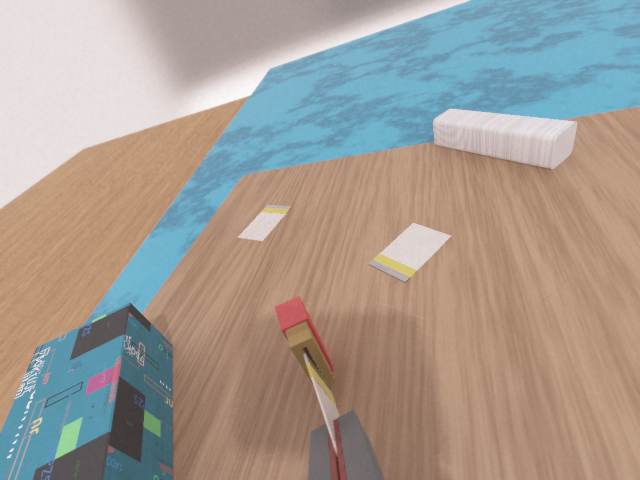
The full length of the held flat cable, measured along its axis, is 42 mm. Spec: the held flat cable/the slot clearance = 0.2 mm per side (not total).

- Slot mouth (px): (314, 366)
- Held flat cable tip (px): (316, 370)
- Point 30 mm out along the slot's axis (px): (341, 444)
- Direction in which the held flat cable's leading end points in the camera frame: [-0.28, -0.55, 0.79]
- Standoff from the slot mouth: 0.18 cm
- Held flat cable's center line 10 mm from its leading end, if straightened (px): (324, 393)
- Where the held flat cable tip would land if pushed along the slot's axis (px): (315, 366)
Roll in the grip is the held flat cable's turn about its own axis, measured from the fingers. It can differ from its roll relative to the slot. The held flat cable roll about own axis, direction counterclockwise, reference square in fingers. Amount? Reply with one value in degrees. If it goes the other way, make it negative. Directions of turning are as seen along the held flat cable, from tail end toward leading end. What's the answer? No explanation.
0
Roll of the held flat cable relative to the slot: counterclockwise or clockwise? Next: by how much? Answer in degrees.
4 degrees counterclockwise
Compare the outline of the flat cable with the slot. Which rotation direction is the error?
Counterclockwise
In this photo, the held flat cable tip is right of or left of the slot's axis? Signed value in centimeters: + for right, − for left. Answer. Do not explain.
0.02
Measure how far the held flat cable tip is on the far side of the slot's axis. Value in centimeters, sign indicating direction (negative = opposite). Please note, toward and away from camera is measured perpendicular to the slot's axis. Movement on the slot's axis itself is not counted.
0.00
